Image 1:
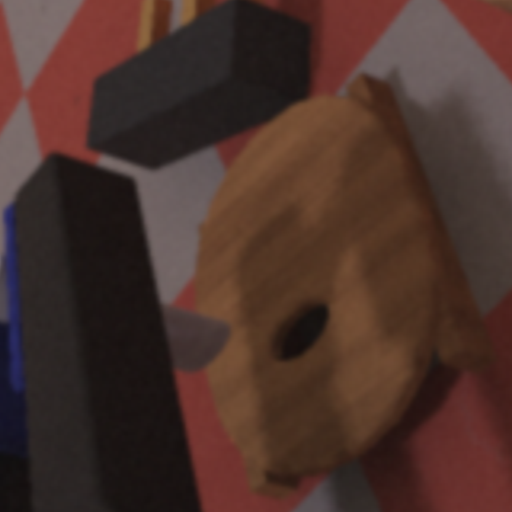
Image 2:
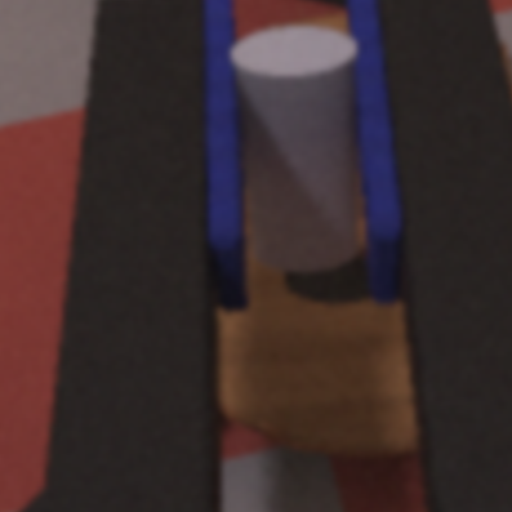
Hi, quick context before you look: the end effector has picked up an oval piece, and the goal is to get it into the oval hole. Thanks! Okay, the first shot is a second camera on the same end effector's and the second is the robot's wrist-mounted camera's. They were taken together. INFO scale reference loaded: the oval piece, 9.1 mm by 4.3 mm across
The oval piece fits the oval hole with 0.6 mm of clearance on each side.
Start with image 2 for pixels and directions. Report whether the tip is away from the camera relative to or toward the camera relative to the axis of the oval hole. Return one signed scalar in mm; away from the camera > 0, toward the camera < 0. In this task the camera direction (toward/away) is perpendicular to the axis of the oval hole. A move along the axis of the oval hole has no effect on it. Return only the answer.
-3.7
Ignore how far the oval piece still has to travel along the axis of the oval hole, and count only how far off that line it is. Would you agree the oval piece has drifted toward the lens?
Yes
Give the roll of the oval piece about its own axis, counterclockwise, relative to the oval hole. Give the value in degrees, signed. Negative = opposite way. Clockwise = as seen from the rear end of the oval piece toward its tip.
0
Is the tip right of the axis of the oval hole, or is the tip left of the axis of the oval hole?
left
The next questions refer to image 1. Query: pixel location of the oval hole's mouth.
(297, 330)
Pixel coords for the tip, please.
(206, 347)
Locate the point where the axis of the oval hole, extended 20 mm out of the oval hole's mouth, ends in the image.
(152, 286)
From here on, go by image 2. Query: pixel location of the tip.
(306, 248)
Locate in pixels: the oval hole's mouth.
(340, 273)
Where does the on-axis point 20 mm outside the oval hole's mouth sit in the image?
(336, 155)
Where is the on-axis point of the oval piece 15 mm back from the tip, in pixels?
(300, 153)
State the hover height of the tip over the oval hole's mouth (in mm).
11.4
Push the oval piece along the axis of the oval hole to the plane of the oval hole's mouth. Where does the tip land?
(310, 312)
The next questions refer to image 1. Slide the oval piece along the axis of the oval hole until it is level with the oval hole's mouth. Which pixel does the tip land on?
(287, 370)
